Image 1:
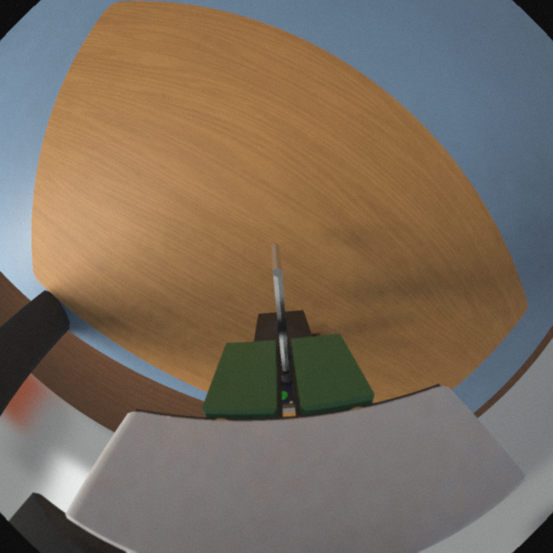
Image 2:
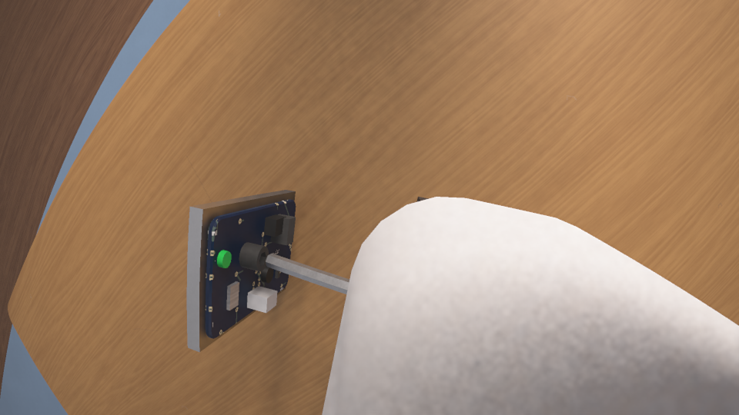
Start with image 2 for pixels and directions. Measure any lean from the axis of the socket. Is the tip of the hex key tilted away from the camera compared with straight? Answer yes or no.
yes
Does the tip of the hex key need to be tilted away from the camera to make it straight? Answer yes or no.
no
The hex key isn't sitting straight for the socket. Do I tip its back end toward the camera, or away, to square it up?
Away
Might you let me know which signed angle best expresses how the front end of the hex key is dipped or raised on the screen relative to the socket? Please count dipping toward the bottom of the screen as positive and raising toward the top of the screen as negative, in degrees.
-6°
